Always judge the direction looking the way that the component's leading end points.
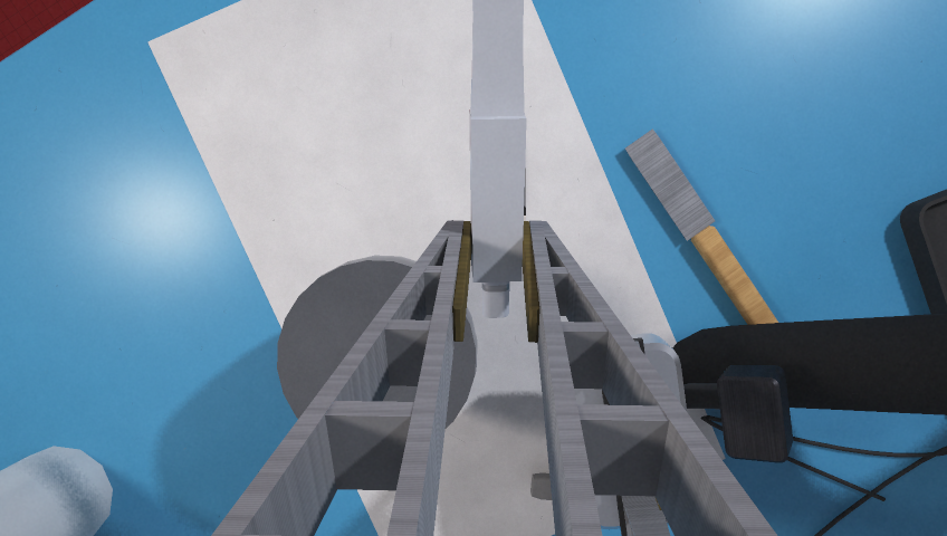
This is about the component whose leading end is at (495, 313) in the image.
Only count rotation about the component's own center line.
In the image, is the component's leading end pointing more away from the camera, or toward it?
Away
